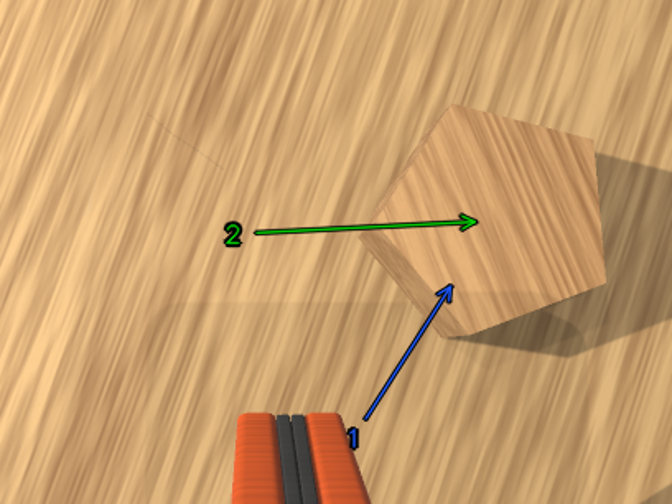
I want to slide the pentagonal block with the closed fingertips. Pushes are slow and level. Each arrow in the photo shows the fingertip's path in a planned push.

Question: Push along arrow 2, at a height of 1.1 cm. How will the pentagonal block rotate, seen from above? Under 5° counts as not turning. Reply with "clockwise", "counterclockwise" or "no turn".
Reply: no turn
